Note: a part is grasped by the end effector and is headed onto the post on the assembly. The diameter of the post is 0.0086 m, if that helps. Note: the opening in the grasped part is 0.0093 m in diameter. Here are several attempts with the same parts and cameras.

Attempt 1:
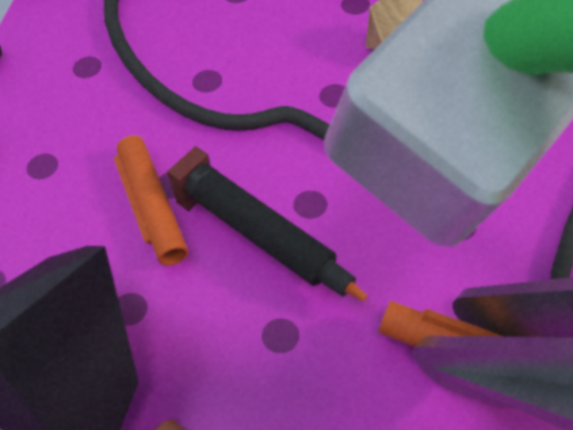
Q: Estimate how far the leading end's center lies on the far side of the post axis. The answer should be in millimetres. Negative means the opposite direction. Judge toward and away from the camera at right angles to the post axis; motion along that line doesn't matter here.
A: 1.0
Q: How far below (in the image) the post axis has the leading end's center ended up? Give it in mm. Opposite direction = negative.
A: 1.2
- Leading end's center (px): (383, 316)
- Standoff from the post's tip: 8.0 mm

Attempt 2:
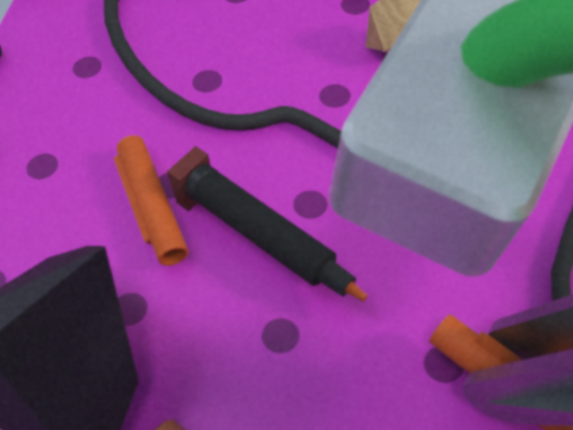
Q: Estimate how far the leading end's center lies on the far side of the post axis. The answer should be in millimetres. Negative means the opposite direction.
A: 3.0
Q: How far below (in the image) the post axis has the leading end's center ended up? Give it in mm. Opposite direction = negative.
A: -5.9
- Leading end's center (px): (439, 327)
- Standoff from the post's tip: 24.0 mm

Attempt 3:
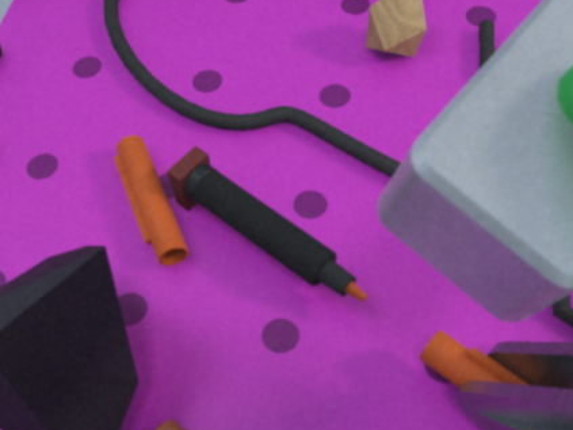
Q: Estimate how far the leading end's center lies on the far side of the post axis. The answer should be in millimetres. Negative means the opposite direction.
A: 0.0
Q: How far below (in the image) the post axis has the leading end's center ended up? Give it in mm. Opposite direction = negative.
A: 0.0
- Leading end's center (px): (429, 344)
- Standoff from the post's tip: 25.0 mm

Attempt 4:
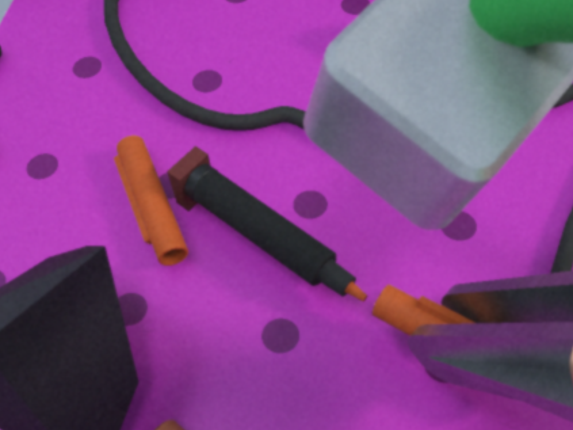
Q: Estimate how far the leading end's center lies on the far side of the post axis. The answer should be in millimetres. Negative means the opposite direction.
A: -4.4
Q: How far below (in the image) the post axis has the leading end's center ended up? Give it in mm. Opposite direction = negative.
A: -2.5
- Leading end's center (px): (380, 299)
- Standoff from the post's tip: 5.1 mm

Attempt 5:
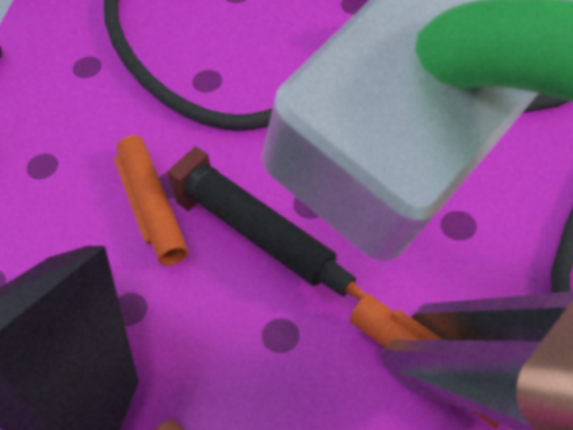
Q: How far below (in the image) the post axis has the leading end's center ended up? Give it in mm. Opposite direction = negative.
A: 3.6
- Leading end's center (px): (359, 307)
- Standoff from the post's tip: 0.1 mm
